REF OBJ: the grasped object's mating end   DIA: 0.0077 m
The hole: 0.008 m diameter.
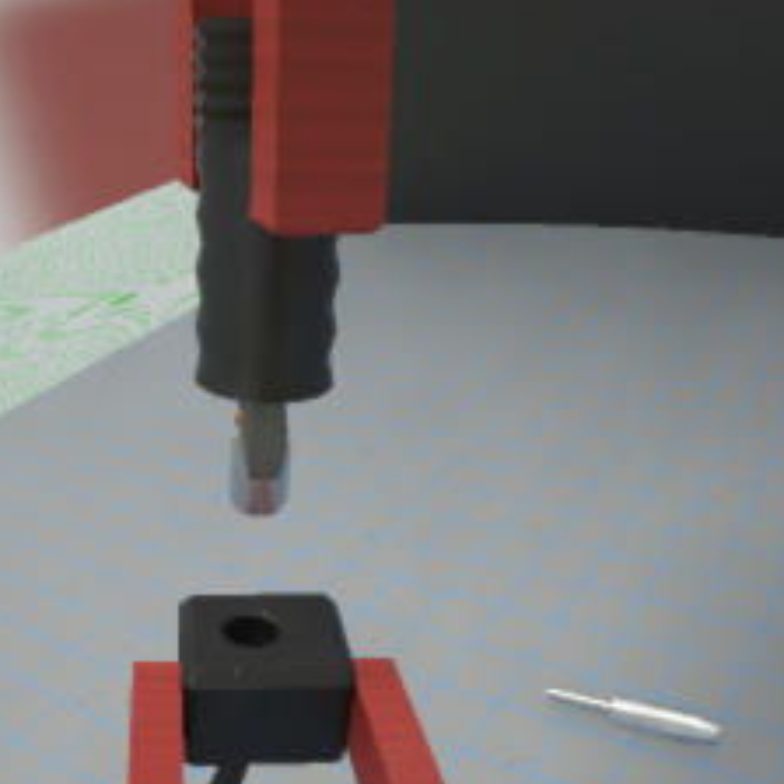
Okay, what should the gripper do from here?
It's lined up and straight, so slide it straight in.
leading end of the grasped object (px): (258, 504)
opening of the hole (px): (251, 628)
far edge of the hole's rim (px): (252, 612)
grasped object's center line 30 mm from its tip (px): (267, 276)
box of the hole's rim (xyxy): [222, 612, 279, 645]
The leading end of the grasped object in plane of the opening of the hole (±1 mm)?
no
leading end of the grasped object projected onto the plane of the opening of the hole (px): (251, 628)
